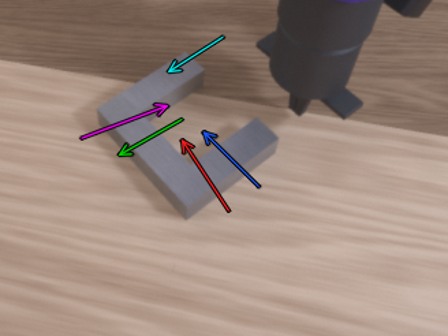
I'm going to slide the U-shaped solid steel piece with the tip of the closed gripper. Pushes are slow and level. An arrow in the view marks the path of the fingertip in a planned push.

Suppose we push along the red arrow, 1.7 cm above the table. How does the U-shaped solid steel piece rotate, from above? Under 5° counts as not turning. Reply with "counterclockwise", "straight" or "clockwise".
straight
